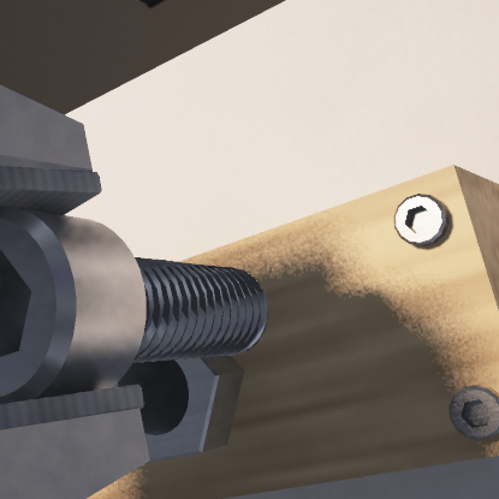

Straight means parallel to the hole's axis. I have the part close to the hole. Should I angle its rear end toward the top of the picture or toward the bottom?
Bottom

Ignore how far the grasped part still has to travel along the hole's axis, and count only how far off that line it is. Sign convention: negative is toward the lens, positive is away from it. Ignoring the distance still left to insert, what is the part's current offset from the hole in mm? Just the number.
-15.3

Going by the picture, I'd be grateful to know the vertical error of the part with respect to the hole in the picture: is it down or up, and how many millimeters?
Up, 9.6 mm

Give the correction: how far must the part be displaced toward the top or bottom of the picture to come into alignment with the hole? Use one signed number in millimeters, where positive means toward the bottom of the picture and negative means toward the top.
+9.6 mm

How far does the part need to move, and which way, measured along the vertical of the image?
9.6 mm toward the bottom
